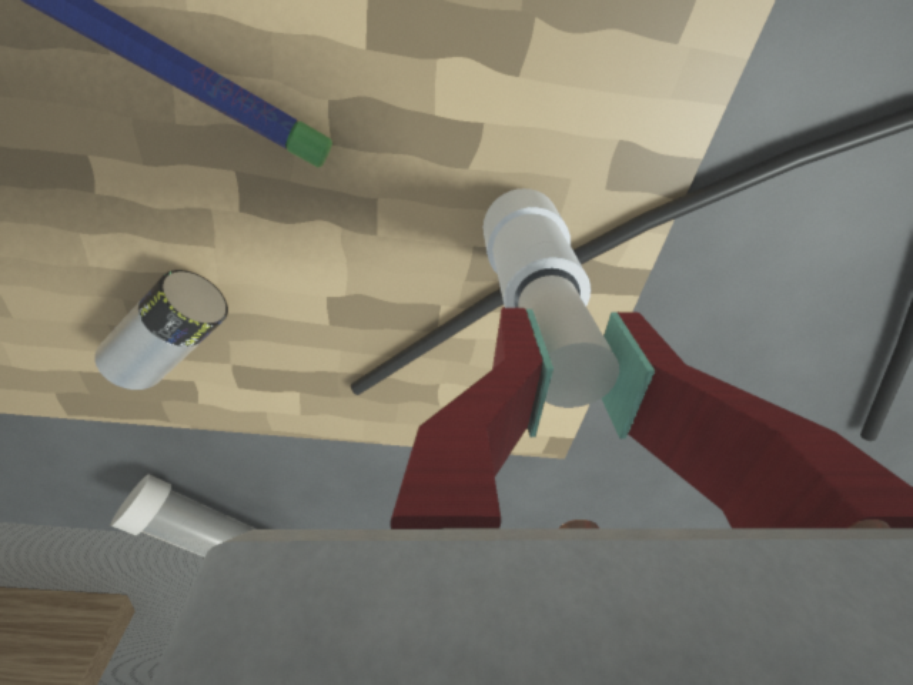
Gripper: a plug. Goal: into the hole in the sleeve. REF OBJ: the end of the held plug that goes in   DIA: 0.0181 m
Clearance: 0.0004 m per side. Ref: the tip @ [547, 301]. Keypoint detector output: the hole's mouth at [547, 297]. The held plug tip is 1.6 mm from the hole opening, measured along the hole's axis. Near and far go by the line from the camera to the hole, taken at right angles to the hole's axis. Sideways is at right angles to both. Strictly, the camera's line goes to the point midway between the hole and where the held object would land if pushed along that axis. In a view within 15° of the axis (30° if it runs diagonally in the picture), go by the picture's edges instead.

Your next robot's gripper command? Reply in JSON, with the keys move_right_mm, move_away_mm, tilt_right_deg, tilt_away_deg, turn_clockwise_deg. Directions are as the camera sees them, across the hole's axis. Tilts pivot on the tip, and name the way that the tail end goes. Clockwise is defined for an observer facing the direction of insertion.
{"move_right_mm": 0.2, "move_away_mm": -0.4, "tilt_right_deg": 0, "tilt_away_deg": 0, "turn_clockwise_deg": 0}
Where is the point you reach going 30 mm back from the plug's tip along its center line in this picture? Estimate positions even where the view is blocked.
[573, 369]
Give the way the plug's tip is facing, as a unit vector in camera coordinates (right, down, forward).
[-0.02, -0.59, 0.81]
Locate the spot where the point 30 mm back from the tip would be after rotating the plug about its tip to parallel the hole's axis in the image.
[573, 370]
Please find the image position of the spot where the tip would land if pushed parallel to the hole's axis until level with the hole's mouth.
[546, 299]
